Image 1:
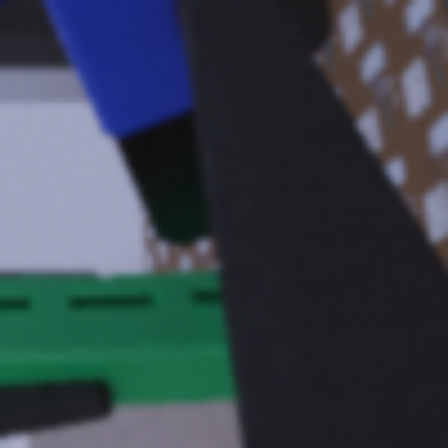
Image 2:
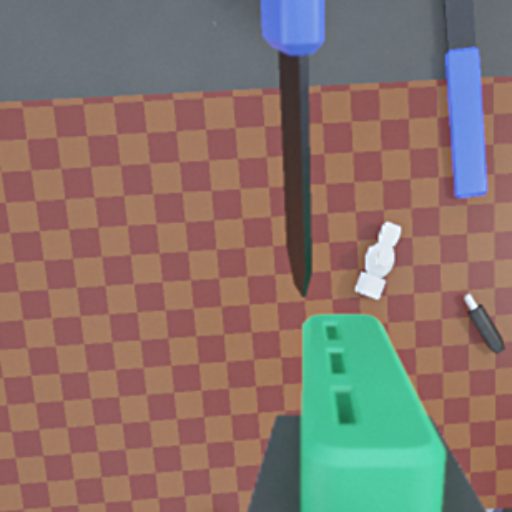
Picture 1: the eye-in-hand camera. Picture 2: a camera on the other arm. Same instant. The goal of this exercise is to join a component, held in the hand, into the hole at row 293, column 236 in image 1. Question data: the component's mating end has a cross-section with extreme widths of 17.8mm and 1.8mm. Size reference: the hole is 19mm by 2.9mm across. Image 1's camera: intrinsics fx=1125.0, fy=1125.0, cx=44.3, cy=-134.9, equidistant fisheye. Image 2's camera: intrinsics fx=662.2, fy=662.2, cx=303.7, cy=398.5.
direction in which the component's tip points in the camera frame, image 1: [0.28, 0.73, 0.63]
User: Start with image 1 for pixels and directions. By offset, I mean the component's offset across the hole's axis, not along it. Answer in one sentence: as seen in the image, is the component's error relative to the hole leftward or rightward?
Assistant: Its error is leftward.
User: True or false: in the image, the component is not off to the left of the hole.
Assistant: False
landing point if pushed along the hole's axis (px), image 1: (196, 264)
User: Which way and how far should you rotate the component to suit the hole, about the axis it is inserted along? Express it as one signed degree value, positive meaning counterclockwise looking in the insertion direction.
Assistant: -14.7°
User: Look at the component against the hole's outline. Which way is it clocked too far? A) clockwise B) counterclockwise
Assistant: B
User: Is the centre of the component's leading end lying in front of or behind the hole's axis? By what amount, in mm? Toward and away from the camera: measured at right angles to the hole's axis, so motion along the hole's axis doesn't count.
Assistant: 5.9 mm behind
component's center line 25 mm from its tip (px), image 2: (296, 185)
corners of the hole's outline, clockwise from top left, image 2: (325, 322), (336, 322), (339, 339), (327, 339)
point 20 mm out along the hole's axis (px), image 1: (245, 253)
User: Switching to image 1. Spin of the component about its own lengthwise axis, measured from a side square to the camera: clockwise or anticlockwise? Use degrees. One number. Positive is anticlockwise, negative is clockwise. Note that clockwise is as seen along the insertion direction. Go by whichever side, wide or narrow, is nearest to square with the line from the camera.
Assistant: 2.1
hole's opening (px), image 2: (332, 330)
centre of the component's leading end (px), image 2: (299, 290)
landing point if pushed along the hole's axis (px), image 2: (299, 338)
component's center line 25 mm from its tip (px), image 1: (179, 183)
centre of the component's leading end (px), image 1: (200, 240)
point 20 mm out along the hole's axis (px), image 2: (333, 251)
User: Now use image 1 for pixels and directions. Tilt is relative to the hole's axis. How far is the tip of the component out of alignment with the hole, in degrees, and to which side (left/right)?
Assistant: 14.0 degrees, right
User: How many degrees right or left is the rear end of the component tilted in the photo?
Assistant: 14.0° left.
